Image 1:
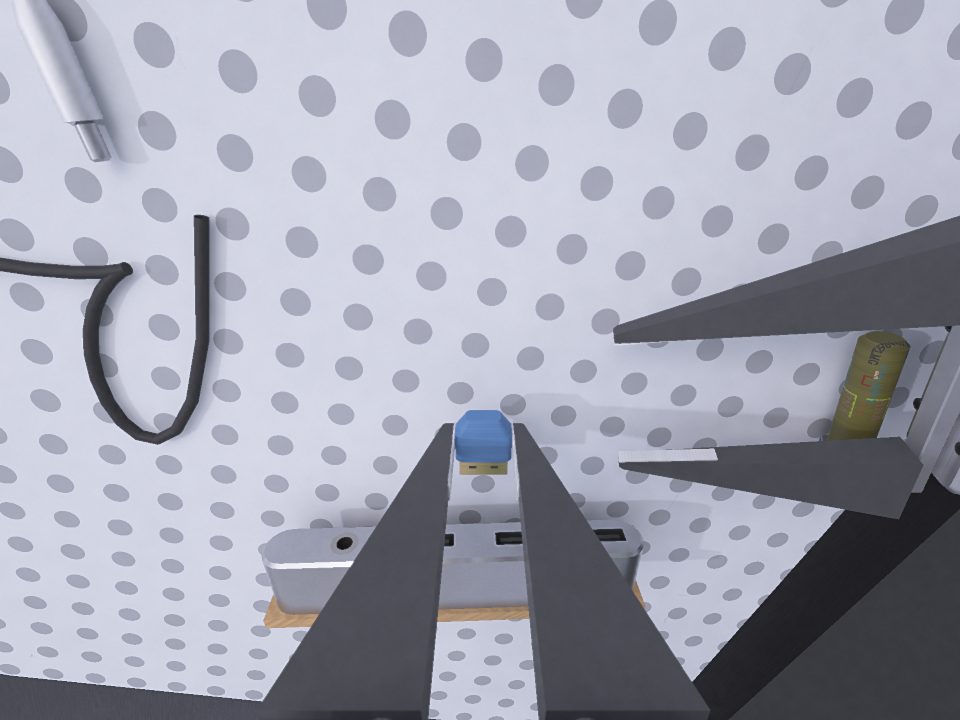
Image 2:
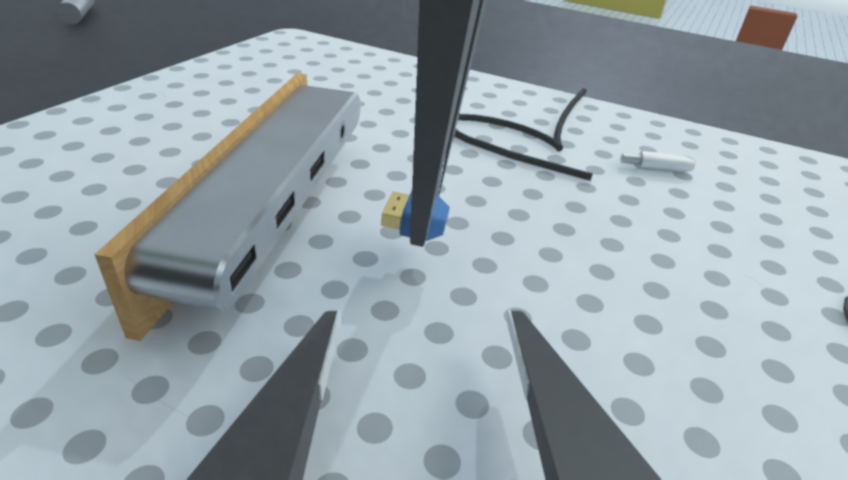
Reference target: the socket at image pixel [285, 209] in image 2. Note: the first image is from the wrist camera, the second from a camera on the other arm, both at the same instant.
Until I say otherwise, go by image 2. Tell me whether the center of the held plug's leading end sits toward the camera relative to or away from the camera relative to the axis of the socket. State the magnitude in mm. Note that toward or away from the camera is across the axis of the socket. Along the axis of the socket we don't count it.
12.8 mm away
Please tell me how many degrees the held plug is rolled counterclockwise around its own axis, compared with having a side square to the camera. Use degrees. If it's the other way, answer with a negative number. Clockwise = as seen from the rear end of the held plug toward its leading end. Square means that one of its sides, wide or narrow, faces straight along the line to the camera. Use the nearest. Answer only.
32
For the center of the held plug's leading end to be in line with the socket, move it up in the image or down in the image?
down
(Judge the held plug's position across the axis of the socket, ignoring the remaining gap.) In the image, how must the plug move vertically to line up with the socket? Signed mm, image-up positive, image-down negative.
-7.2 mm
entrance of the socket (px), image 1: [517, 537]
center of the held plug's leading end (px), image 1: [483, 470]
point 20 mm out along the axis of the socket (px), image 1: [519, 503]
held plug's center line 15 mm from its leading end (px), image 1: [483, 438]
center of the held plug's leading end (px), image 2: [386, 207]
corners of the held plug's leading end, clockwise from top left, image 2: [392, 190], [391, 203], [380, 226], [381, 212]
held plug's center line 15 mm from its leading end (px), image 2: [422, 215]
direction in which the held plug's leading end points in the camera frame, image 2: [-0.97, -0.21, 0.07]
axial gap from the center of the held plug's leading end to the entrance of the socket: 37.4 mm
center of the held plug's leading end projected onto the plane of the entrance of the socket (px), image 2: [299, 193]
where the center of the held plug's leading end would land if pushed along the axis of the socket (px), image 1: [483, 536]
